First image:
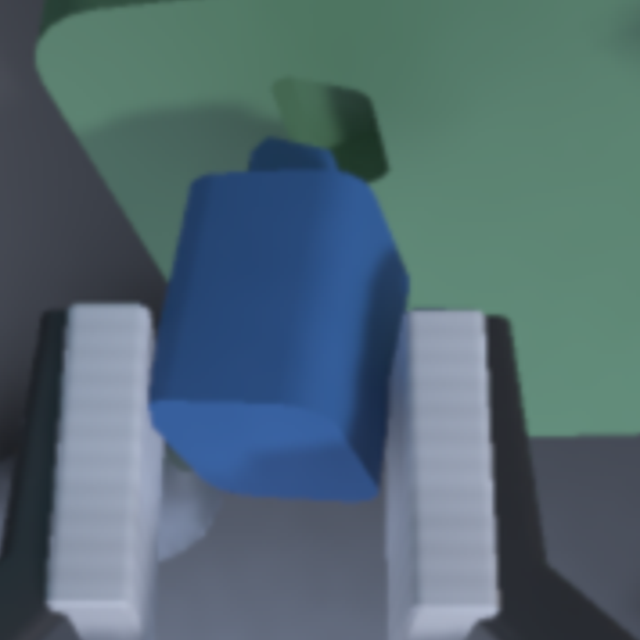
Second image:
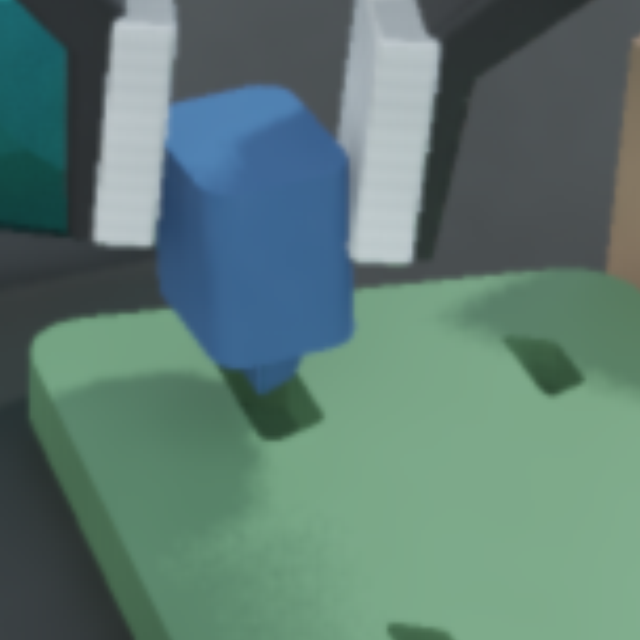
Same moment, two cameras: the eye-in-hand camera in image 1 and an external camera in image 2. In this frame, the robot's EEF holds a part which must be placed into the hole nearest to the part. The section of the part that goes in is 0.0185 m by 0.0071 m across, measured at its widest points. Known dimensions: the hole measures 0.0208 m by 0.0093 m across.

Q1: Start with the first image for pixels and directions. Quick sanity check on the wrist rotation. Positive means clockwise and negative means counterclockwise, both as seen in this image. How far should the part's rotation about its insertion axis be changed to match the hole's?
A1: 4°
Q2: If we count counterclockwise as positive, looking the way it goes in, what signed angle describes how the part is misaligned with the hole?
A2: 4°
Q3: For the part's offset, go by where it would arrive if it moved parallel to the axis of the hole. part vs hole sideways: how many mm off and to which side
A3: 2 mm, left
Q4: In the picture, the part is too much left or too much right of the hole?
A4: Too much left
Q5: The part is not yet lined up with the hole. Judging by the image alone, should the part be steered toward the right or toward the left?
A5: Toward the right
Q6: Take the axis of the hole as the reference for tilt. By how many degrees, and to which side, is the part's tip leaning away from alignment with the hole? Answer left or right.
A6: 6 degrees, right
